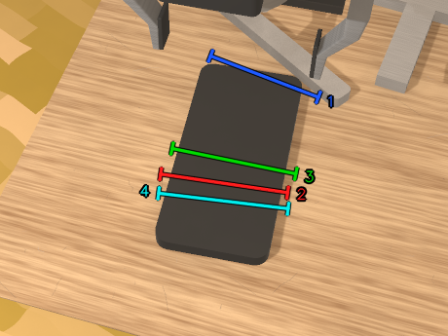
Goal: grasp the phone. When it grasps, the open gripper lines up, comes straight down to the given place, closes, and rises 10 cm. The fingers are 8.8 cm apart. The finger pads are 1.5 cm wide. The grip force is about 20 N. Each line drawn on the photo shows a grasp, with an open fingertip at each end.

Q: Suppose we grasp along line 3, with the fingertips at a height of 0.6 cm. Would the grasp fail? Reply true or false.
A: false
